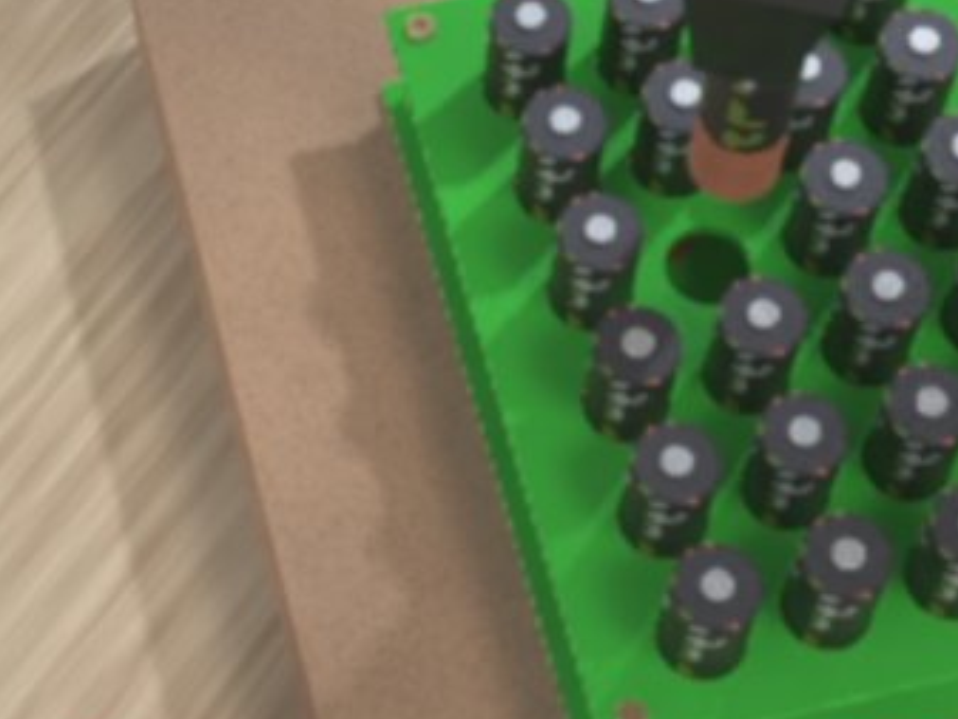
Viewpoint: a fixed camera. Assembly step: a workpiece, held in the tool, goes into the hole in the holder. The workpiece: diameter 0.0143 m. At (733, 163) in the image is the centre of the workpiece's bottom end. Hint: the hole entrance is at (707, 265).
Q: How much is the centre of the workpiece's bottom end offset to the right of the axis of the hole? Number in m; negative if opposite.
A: 0.000
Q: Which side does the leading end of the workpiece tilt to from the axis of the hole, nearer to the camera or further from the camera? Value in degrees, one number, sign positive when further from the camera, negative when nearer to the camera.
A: 0
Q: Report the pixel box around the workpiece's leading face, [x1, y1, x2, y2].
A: [688, 124, 778, 202]
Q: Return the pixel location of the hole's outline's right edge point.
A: (751, 276)
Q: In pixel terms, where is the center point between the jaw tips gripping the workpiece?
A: (749, 27)
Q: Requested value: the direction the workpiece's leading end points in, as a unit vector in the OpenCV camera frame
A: [0.03, 0.49, 0.87]
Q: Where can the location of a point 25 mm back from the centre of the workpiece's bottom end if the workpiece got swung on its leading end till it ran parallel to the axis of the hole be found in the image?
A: (751, 86)
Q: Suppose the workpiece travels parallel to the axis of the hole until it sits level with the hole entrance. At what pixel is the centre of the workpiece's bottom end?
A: (708, 266)
